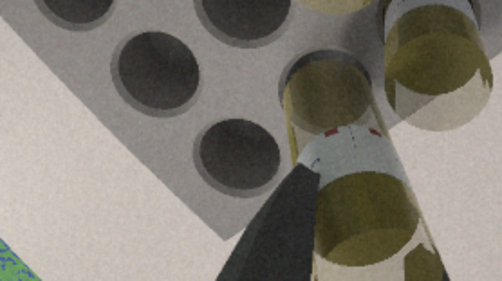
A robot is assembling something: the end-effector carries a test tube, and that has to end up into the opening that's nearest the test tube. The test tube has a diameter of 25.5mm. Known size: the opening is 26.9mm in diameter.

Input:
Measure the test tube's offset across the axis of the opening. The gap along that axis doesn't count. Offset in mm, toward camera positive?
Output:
3 mm
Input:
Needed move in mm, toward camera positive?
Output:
-3 mm
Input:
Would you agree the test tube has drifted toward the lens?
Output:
Yes
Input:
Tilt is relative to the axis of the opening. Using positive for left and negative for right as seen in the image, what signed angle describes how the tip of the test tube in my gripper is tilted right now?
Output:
11°
